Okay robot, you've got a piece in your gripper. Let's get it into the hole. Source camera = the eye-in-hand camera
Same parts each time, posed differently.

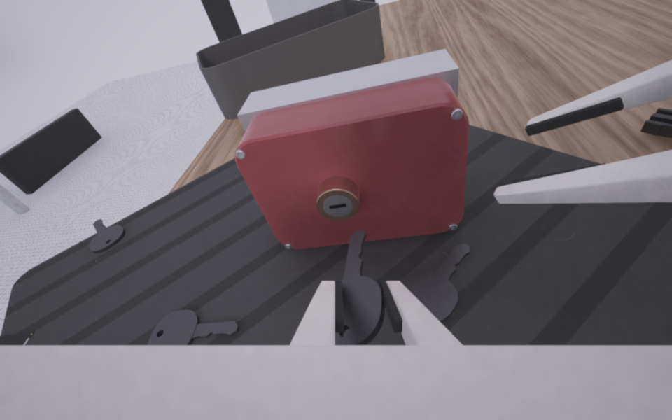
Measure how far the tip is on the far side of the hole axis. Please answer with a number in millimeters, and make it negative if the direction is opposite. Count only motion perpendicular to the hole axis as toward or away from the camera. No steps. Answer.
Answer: -1.3

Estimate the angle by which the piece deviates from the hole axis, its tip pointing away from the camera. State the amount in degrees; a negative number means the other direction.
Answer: -2

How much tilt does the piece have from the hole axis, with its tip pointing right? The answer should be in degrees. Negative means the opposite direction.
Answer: +6

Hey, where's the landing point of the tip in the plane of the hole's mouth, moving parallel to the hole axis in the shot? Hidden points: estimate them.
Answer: (359,204)

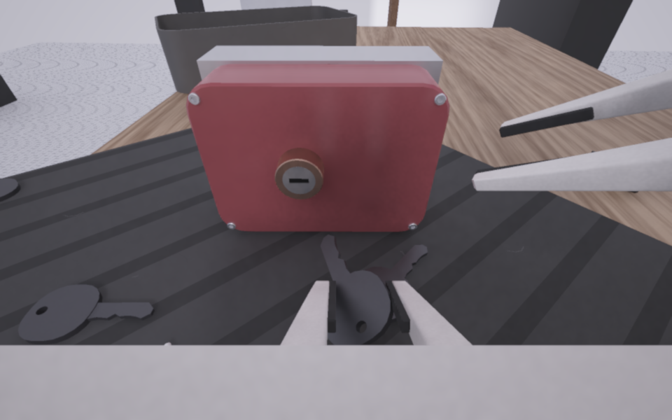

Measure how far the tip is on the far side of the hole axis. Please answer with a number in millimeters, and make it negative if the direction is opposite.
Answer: +19.6

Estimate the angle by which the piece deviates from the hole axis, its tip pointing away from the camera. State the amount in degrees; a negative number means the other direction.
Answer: +3

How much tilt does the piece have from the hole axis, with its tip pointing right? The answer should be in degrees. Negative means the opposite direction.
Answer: -17

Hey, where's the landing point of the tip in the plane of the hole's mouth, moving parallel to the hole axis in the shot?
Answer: (327,218)

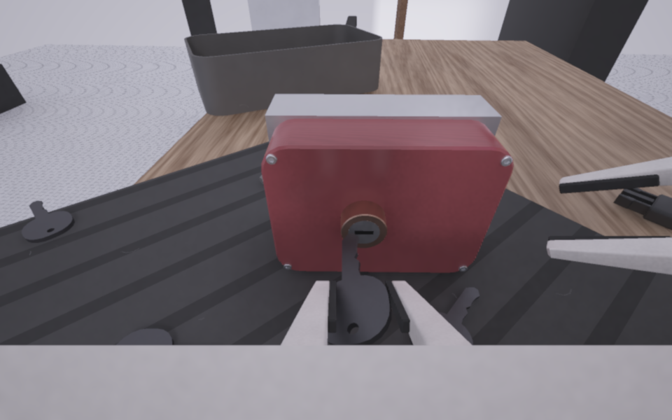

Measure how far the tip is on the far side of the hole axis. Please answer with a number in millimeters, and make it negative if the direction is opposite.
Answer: -0.5

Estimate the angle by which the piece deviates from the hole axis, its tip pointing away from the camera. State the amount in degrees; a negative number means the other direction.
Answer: 0

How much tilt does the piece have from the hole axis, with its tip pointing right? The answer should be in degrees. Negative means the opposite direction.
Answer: 0

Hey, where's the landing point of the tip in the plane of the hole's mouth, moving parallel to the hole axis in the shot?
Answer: (351,232)

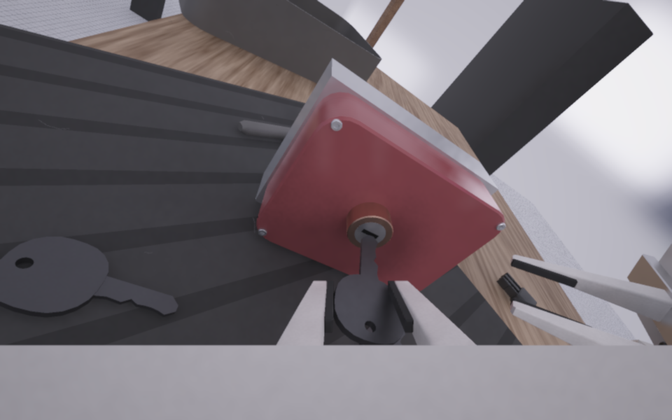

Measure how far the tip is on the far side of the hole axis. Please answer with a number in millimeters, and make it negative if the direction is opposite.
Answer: -0.1

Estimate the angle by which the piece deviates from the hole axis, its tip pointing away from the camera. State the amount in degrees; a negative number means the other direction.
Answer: +4

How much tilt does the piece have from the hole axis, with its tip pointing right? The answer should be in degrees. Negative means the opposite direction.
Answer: +5

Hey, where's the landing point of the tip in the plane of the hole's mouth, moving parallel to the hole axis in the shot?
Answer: (369,233)
